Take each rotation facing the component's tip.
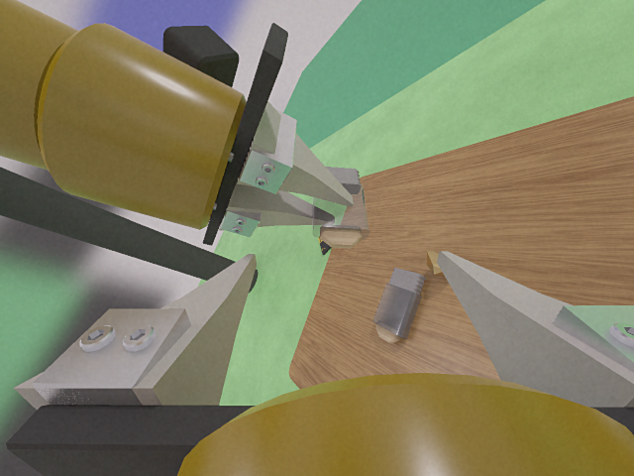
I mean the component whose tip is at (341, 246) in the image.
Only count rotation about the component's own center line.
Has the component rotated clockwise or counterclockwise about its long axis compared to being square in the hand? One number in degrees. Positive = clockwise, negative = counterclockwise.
-25

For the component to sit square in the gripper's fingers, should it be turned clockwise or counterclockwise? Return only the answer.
clockwise
